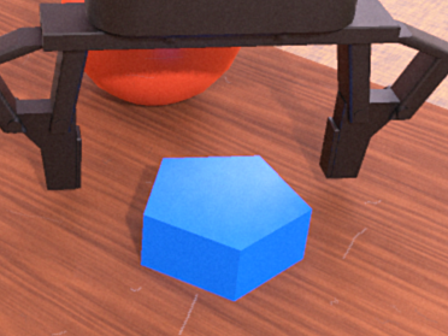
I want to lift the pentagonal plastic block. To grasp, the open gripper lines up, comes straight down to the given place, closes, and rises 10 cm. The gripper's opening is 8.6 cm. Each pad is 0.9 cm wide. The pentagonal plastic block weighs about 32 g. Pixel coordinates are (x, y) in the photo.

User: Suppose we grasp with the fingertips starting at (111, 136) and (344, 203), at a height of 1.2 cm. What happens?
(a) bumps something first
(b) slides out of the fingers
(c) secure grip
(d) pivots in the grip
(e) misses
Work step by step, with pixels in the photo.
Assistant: Way in: clear.
The fingers overlap it by 0.8 cm from their tips.
They meet a corner or a slope.
That's too steep for friction to hold.
Answer: b
